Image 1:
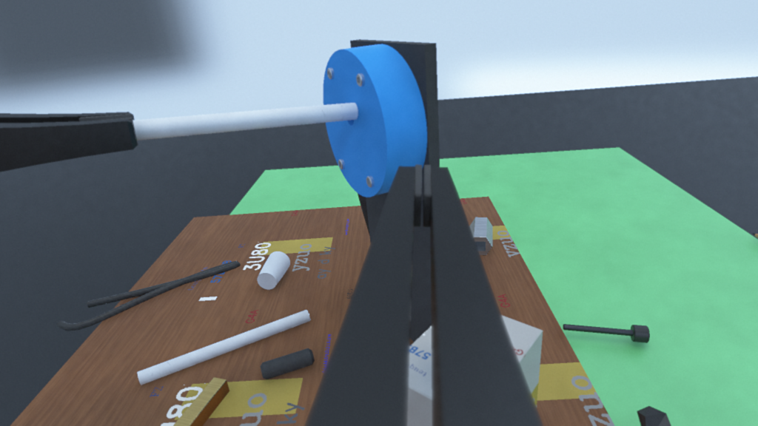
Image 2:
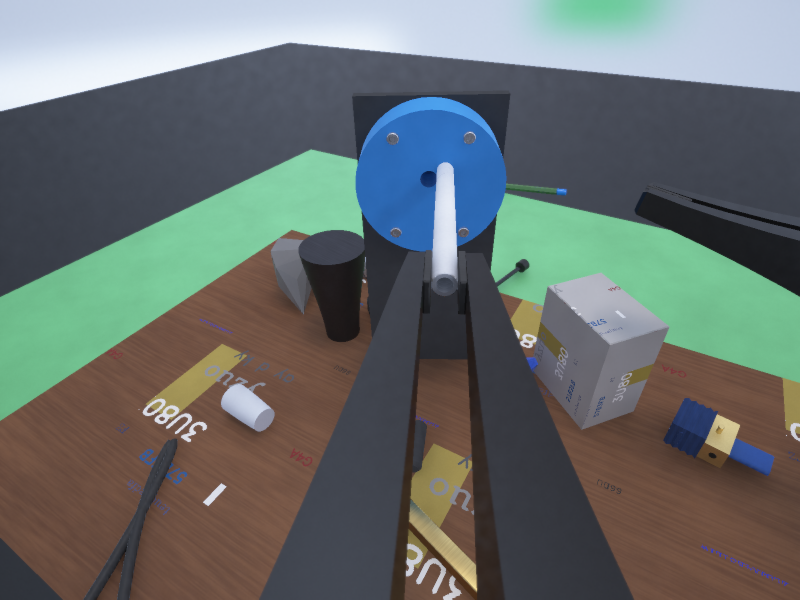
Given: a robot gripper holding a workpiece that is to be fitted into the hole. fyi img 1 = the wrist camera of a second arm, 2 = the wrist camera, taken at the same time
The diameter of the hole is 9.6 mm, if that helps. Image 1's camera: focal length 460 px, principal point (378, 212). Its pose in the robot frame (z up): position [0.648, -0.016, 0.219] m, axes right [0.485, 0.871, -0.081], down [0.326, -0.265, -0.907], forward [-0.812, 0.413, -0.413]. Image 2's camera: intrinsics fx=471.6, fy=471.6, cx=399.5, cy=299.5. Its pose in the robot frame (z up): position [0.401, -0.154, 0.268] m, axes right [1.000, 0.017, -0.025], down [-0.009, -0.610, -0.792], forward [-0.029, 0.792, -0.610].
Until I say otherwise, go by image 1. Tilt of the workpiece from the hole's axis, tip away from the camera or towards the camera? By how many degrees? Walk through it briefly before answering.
If it were straight, the workpiece would be seen about 66° from end-on
It's seen about 68° from end-on
Its rear end leans 68 - 66 = 2° away from the camera, so its tip points towards the camera
Answer: towards, 2°
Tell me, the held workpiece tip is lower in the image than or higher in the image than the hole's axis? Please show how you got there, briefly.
Tip at (354, 111), hole at (350, 117)
Gap along the axis ≈ 0.6 mm
Pushed straight in, it lands at (355, 110)
Its miss has a component of 5.4 px up in the image
Scale that way ≈ 1.83 px/mm
Offset = 5.4 / 1.83 = 3.0 mm
Answer: higher
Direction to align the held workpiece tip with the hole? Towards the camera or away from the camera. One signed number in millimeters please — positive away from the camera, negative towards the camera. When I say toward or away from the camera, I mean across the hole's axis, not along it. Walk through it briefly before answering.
Image 1: tip at (354, 111), hole at (350, 117)
Image 2: tip at (445, 170), hole at (428, 179)
Let g be the gap along the axis, d the offset away from image 1's camera, and s the offset downward in image 1
s ≈ -2.9 mm
In image 1 it looks -3.2 mm out along the axis: 0.92 g + 0.39 d = -3.2
In image 2 it looks 9.0 mm across the axis (right is positive): -0.98 d + 0.19 s = 9.0
Solving: g = 0.7 mm, d = -9.7 mm
Answer: 9.7
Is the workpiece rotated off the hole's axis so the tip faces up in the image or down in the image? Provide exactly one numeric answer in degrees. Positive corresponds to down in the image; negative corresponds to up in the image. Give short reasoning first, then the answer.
Tip at (354, 111)
50 mm back along its center line: (263, 119)
If it were straight, that would be at (265, 128)
The difference has a component of 9.2 px up in the image
At about 2.04 px/mm, that's 9.2 / 2.04 = 4.5 mm
Its rear end leans asin(4.5 / 50) = 5° that way, so its tip points down in the image
Answer: 5
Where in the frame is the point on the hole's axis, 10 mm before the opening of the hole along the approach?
(333, 120)
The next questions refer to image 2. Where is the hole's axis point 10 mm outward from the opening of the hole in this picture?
(429, 186)
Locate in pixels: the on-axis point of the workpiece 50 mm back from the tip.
(445, 205)
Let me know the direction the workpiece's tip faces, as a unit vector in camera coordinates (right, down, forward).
[0.08, -0.54, 0.84]
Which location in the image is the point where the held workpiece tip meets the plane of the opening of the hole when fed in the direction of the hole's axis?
(445, 170)
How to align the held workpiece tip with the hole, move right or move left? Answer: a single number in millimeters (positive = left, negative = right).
9.2
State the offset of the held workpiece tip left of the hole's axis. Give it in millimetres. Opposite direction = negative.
-9.2
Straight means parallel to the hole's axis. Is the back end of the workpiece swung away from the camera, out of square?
No
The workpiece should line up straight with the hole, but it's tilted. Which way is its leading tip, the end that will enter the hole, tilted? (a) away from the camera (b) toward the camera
a
